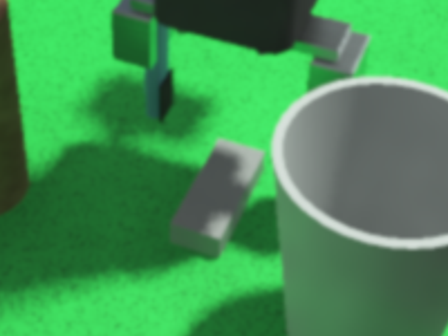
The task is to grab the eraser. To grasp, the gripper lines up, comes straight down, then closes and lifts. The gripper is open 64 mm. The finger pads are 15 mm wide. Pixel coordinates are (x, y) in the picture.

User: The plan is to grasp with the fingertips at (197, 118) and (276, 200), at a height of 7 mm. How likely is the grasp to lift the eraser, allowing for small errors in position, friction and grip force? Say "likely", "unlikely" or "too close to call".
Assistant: too close to call
